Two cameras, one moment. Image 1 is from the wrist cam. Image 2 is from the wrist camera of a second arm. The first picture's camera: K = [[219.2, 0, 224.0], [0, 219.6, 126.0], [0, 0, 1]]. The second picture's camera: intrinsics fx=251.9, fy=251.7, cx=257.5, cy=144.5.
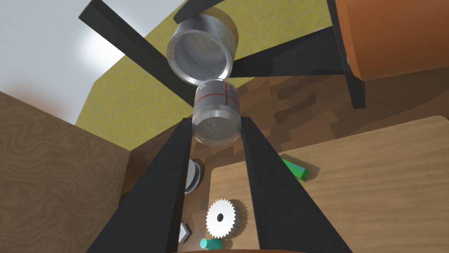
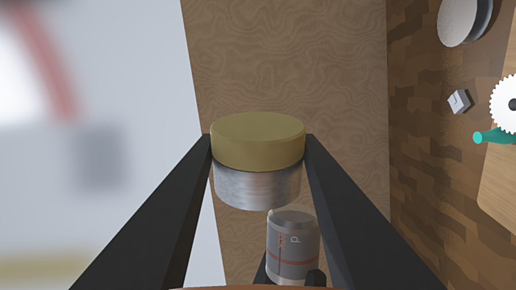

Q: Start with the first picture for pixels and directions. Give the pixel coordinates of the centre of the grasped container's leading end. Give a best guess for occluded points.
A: (217, 94)

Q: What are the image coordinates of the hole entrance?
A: (199, 62)

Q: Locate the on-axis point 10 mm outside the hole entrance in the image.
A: (194, 73)

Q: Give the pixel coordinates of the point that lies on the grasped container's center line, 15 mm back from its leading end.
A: (216, 111)

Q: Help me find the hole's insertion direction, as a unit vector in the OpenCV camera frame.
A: [0.17, -0.78, 0.61]

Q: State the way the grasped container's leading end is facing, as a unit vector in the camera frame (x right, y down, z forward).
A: [-0.02, -0.69, 0.73]

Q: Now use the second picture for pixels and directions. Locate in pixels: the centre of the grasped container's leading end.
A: (294, 211)

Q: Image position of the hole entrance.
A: (257, 183)

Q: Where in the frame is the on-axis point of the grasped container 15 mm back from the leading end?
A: (292, 243)

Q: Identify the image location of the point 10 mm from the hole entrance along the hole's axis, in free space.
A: (257, 203)

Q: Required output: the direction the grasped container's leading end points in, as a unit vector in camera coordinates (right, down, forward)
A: [0.03, -0.99, -0.17]

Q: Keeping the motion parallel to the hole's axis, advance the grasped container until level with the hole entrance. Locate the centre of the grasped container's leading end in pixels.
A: (296, 189)

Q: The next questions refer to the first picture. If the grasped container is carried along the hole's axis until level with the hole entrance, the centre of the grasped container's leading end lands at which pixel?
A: (220, 80)

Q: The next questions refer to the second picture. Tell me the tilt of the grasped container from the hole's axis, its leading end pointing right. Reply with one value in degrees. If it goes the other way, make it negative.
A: 0.3

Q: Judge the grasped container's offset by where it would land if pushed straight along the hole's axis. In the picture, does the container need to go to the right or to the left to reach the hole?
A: It needs to go to the left.

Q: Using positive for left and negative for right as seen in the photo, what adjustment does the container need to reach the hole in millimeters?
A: +16.1 mm

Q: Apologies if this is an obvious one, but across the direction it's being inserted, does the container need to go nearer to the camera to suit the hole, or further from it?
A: further

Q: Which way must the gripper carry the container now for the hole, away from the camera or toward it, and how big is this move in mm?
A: Away from the camera, 2.8 mm.

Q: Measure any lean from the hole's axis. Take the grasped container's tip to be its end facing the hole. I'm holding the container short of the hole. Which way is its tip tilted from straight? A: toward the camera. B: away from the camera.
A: B

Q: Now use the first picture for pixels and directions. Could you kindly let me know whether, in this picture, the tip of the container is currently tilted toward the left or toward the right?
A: The tip is tilted toward the left.

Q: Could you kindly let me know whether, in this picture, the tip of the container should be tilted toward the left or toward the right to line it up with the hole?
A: The tip should be tilted toward the right.

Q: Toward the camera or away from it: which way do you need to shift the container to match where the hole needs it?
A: Toward

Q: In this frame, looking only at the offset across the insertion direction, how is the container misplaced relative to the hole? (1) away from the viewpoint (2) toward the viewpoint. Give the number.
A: 1
